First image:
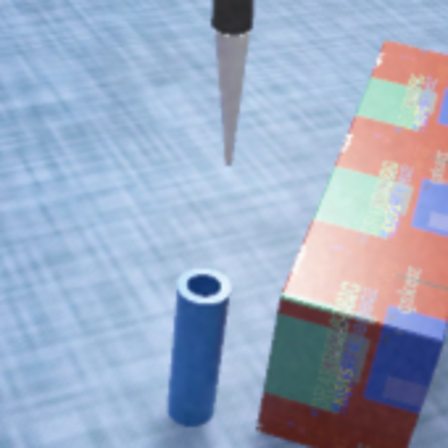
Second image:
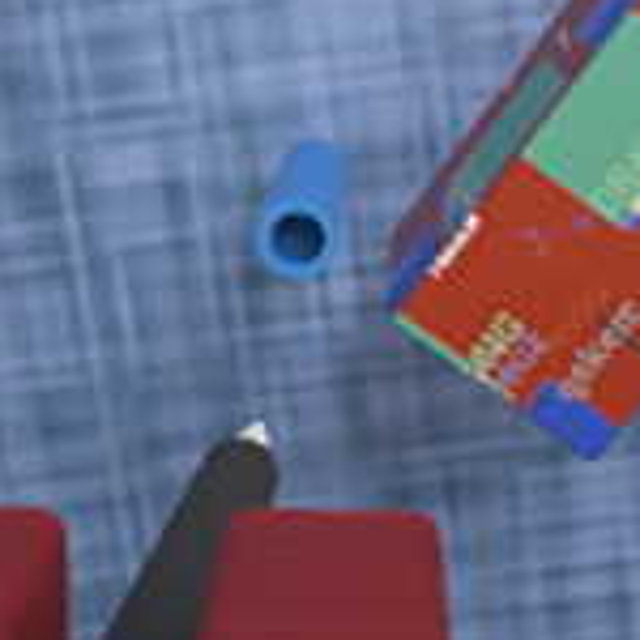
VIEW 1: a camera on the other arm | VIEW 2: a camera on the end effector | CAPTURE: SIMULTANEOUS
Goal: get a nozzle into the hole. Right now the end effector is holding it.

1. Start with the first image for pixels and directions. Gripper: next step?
Tilt the nozzle's rear end 4° right and 14° closer to the camera, pivoting on its leading end. Move the nozzle 3 mm left and 12 mm farther from the camera. Then slide it straight in.
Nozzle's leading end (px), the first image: (228, 164)
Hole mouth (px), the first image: (204, 285)
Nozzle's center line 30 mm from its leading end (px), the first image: (232, 25)
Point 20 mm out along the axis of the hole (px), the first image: (210, 221)
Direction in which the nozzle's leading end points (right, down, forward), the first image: [0.01, 0.91, 0.42]
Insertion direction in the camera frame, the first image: [-0.02, 0.77, 0.64]
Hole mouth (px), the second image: (297, 238)
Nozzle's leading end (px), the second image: (258, 427)
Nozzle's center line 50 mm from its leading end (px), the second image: (219, 526)
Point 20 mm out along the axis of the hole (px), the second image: (288, 277)
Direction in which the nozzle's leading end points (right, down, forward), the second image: [-0.04, 0.09, 1.00]
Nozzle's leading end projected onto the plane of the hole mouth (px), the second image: (285, 310)
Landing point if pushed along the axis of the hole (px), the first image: (211, 318)
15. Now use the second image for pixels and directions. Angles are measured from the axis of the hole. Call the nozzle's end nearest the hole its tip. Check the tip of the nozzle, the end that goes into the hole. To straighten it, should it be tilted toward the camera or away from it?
Toward the camera
